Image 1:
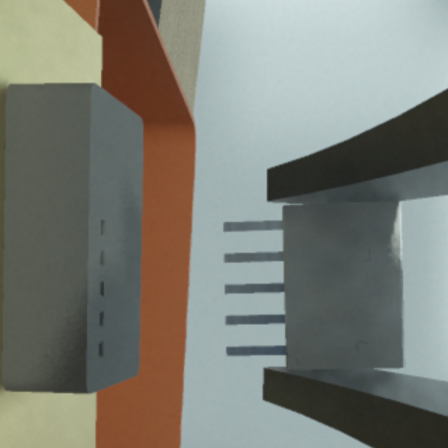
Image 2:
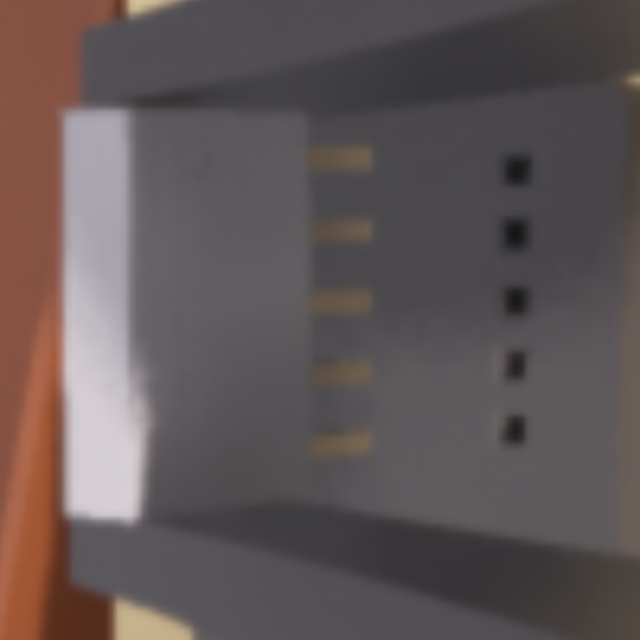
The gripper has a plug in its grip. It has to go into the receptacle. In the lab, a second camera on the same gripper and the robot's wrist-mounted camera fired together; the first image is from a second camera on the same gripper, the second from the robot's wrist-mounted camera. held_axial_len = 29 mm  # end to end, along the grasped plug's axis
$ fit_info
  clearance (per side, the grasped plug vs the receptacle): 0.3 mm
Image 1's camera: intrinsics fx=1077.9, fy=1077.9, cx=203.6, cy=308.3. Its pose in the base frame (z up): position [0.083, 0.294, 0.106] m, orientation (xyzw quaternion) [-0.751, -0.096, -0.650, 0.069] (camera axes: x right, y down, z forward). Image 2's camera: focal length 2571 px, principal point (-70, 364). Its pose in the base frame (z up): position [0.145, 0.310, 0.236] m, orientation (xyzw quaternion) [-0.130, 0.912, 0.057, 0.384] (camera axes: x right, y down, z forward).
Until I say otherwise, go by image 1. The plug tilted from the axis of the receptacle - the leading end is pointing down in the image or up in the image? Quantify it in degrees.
Down, 2.6 degrees
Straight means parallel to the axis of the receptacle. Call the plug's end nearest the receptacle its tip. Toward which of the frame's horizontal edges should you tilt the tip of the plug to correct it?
Toward the top edge
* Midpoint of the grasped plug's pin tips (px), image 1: (225, 289)
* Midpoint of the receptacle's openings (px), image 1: (102, 289)
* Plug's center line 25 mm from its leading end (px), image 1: (379, 285)
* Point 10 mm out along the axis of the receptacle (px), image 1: (160, 290)
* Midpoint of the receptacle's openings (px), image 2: (512, 299)
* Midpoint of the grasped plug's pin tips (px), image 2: (361, 300)
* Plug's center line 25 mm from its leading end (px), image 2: (132, 312)
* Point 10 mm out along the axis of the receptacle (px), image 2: (439, 297)
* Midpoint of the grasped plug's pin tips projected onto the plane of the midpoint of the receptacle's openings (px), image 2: (522, 304)
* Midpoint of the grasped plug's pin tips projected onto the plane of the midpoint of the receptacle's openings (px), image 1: (100, 286)
